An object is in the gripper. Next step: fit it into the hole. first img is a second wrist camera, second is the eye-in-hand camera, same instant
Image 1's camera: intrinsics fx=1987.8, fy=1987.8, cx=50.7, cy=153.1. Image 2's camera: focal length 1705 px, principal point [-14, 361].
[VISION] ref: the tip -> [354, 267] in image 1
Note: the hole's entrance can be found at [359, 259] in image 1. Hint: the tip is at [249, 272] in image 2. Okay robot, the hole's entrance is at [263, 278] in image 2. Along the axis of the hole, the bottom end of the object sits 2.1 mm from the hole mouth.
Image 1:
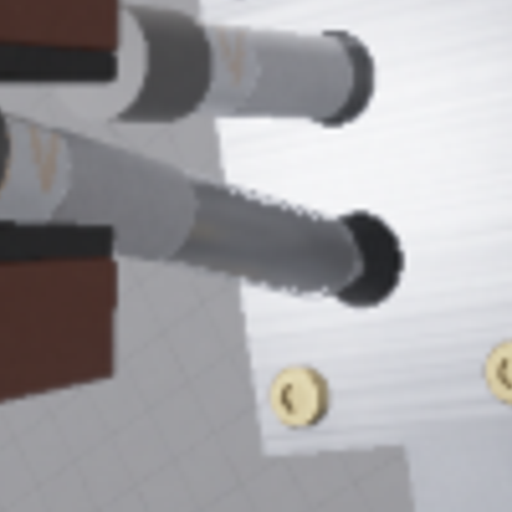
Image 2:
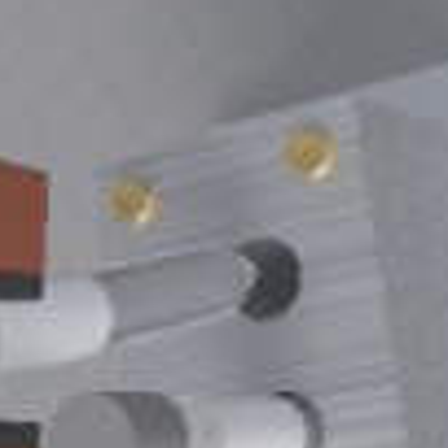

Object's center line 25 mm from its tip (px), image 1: [213, 227]
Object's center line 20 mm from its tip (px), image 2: [153, 295]
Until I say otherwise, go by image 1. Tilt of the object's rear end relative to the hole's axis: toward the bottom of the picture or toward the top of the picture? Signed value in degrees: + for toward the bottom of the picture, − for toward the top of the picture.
-10
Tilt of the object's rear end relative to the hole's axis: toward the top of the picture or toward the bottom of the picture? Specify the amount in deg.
10° up
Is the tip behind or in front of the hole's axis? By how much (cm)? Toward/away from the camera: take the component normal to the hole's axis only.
0.1 cm in front
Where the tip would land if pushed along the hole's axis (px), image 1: [365, 266]
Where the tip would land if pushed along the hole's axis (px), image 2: [258, 273]
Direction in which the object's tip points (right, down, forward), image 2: [0.61, -0.16, 0.78]
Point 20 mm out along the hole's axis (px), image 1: [248, 266]
